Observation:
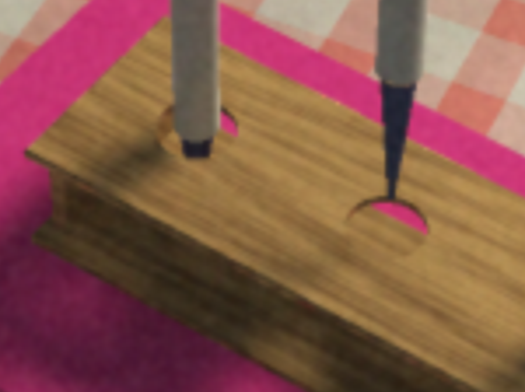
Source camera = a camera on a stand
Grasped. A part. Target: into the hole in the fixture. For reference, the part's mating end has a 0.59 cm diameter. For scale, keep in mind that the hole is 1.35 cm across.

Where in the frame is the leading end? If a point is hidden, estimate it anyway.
[390, 198]
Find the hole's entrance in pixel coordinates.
[386, 227]
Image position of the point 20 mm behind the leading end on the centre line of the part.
[398, 86]
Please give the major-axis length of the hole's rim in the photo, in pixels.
84
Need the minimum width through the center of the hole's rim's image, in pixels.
63
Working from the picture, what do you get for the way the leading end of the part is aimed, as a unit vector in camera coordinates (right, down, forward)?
[-0.09, 0.83, 0.55]
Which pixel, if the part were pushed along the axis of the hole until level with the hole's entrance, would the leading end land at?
[388, 228]
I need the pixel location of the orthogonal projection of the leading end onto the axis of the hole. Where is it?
[388, 198]
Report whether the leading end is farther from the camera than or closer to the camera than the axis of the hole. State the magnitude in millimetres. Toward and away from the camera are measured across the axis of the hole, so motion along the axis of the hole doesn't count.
0.0 mm
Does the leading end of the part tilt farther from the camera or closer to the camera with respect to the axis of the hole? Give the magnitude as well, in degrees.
18° closer
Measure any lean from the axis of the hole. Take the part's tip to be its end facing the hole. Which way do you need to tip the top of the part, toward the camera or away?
toward
